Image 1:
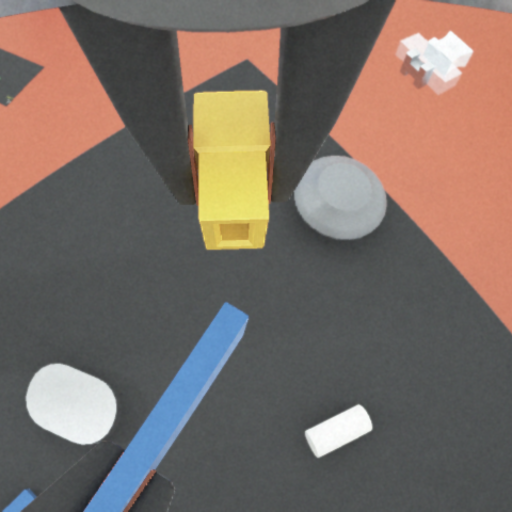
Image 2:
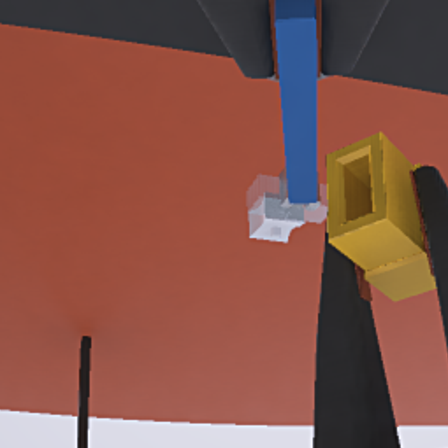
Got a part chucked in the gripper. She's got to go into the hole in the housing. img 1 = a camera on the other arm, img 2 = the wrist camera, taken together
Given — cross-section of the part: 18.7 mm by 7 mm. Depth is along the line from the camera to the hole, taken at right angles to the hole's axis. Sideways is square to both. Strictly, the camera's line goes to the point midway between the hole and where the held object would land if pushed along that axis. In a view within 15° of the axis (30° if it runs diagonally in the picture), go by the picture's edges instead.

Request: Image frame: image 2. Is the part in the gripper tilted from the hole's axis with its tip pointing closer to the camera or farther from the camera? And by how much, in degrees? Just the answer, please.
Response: 29° farther
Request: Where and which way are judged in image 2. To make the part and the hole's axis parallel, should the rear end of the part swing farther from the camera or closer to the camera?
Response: farther
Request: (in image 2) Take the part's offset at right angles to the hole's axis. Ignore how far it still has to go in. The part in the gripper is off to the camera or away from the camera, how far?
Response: To the camera, 10.1 mm.
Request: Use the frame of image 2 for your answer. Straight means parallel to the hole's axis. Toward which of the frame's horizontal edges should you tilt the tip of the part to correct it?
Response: Toward the top edge
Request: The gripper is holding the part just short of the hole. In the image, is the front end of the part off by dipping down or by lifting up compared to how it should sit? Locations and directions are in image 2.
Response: down
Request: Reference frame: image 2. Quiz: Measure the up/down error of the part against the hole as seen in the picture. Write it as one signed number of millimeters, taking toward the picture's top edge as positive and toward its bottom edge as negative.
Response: -6.7 mm
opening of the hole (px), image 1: [234, 235]
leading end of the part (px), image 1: [235, 318]
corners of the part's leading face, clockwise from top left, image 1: [225, 301], [249, 315], [243, 334], [223, 321]
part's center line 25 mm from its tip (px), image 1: [184, 395]
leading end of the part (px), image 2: [301, 171]
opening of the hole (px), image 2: [354, 184]
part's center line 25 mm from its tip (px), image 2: [299, 120]
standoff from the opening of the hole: 27.1 mm
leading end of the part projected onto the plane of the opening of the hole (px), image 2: [357, 219]
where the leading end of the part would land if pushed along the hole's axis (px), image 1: [232, 223]
